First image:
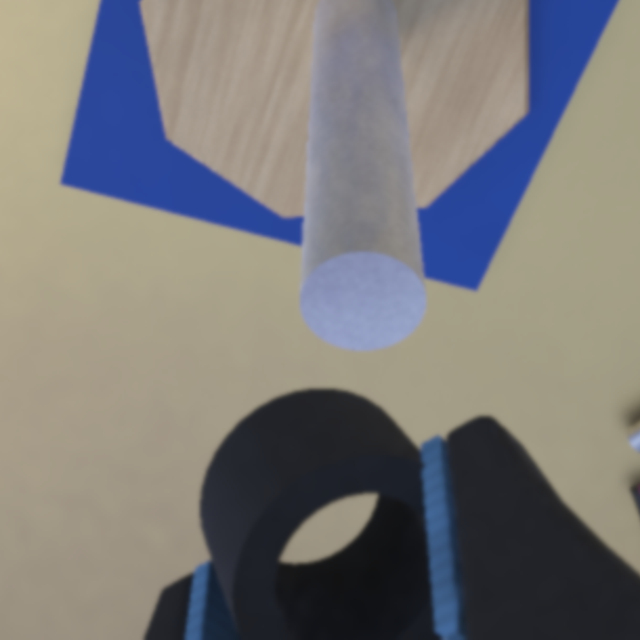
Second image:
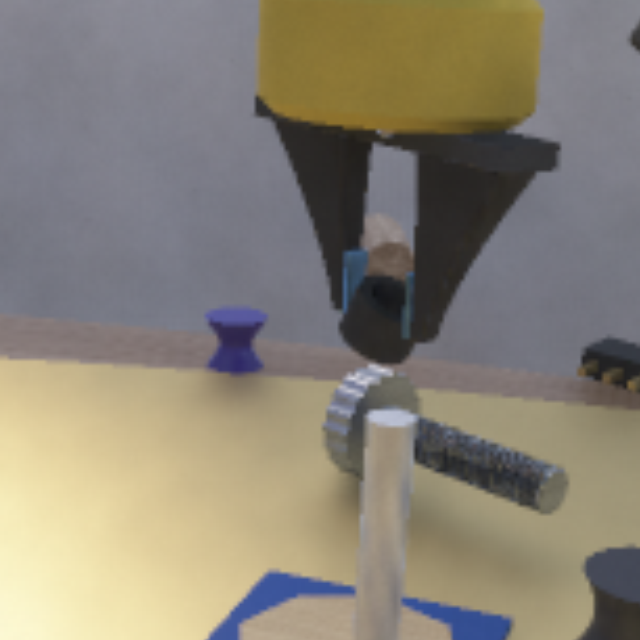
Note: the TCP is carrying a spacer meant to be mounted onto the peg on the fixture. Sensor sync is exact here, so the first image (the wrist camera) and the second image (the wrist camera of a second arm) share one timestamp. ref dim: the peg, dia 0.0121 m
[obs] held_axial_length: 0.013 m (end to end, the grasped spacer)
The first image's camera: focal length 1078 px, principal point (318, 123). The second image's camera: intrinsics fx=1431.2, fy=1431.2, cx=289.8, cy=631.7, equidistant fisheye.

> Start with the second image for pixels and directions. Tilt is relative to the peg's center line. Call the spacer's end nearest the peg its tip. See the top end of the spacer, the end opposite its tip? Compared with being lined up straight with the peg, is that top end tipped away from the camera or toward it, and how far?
Toward the camera, 19 degrees.
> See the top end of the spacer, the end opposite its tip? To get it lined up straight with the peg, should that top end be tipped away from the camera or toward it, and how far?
Away from the camera, 19 degrees.
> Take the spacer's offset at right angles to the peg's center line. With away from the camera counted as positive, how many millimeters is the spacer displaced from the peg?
4.6 mm
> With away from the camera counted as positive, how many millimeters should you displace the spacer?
-4.6 mm
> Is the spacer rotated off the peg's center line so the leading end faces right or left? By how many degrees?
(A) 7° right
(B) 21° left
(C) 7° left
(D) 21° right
B
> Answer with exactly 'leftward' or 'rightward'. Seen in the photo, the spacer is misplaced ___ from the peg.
leftward
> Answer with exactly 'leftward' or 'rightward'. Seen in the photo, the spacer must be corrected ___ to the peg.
rightward
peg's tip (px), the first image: (362, 302)
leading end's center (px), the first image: (308, 492)
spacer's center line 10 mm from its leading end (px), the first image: (345, 555)
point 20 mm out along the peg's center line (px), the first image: (366, 466)
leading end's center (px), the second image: (373, 339)
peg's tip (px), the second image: (391, 417)
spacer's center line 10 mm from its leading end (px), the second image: (390, 308)
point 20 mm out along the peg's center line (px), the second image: (396, 338)
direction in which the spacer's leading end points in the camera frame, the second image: [-0.37, 0.61, 0.70]
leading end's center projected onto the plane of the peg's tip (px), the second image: (369, 409)
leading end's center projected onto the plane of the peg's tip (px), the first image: (313, 344)
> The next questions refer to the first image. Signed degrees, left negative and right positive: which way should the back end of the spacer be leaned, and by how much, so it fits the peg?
-18°
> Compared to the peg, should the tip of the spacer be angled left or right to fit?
Right.
